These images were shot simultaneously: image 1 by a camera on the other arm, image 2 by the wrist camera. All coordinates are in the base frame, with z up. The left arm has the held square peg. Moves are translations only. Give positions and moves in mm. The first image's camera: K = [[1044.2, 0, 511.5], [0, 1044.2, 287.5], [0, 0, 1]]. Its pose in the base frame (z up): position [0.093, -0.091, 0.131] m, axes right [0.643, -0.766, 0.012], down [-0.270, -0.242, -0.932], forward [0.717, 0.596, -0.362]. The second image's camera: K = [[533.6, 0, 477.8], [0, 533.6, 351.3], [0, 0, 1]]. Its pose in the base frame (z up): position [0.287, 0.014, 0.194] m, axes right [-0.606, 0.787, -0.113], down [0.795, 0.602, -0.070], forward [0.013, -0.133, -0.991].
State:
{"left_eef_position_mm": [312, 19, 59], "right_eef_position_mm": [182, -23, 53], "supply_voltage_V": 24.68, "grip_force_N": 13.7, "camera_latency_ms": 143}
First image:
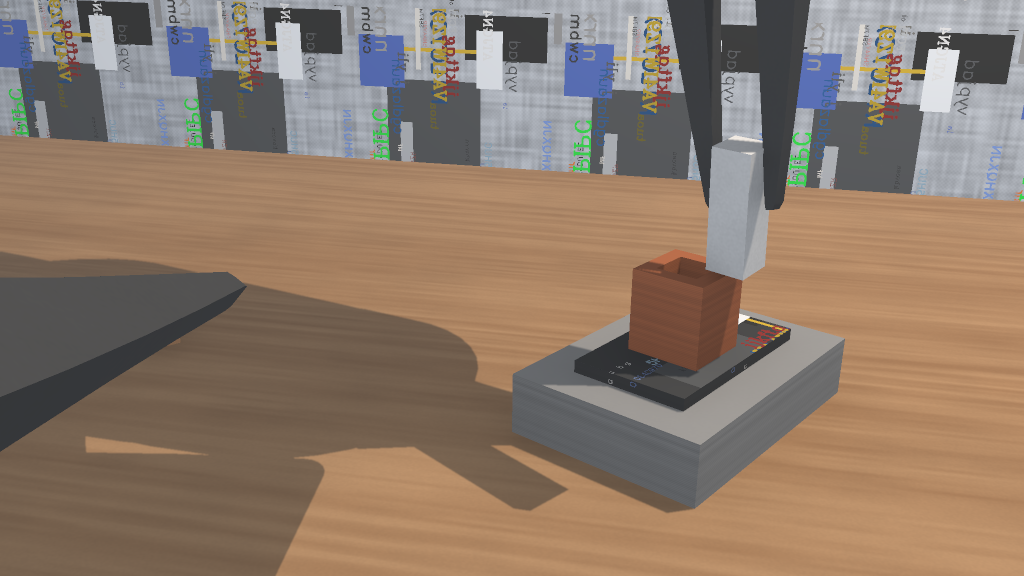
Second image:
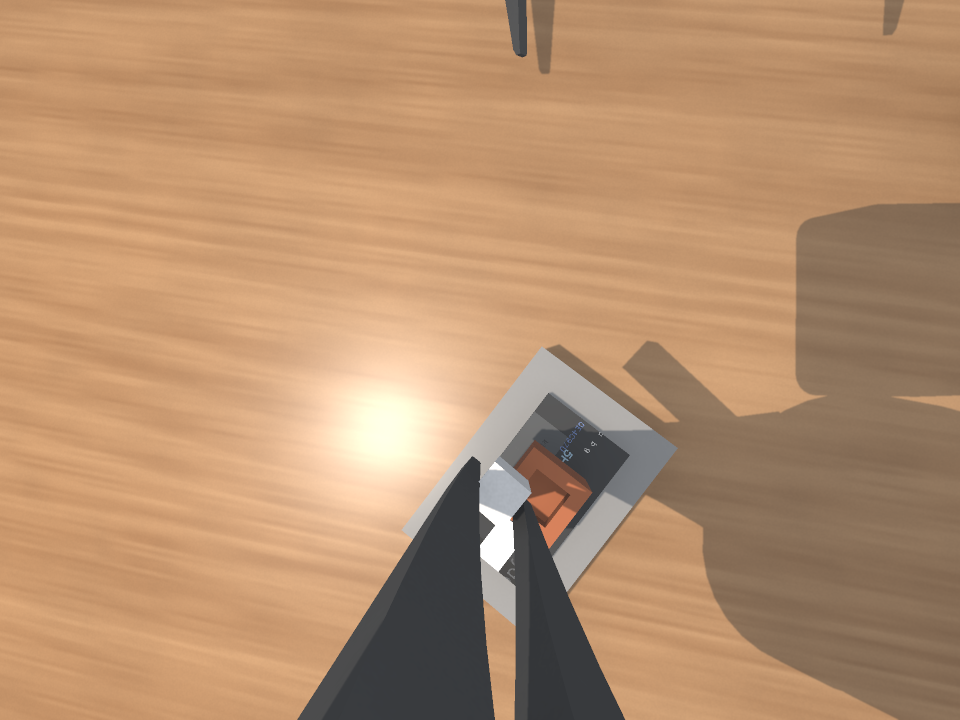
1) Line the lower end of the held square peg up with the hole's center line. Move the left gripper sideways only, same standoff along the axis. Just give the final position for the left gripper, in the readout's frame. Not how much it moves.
[309, 30, 59]
